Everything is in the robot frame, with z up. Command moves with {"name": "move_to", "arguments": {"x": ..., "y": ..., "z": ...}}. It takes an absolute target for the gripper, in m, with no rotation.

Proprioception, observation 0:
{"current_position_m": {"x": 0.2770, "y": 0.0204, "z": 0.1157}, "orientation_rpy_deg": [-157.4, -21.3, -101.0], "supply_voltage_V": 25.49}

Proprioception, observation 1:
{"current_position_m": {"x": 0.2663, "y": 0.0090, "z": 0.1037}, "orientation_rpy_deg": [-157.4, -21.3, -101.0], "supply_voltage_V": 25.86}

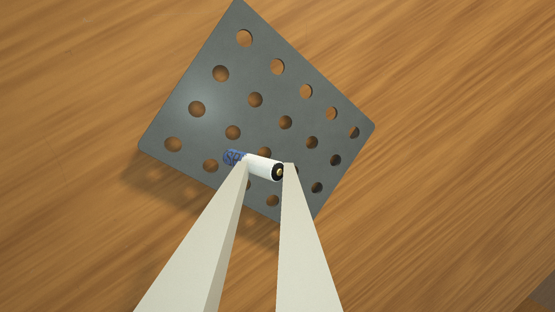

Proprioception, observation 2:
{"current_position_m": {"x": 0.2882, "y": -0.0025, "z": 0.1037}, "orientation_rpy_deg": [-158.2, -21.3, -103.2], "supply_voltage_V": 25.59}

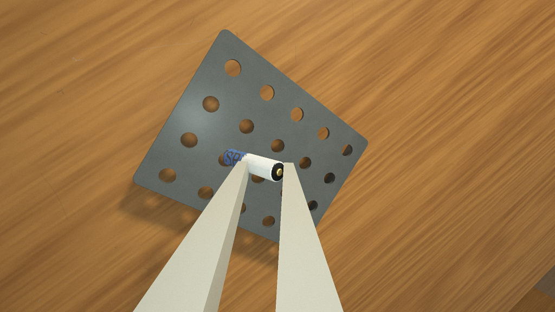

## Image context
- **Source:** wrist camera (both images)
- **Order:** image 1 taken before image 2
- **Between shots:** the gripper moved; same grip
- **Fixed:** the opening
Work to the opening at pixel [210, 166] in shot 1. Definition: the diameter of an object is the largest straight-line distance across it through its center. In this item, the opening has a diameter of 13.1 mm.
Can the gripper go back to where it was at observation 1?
{"name": "move_to", "arguments": {"x": 0.2663, "y": 0.0090, "z": 0.1037}}

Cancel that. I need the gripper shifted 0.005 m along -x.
{"name": "move_to", "arguments": {"x": 0.2832, "y": -0.0025, "z": 0.1037}}
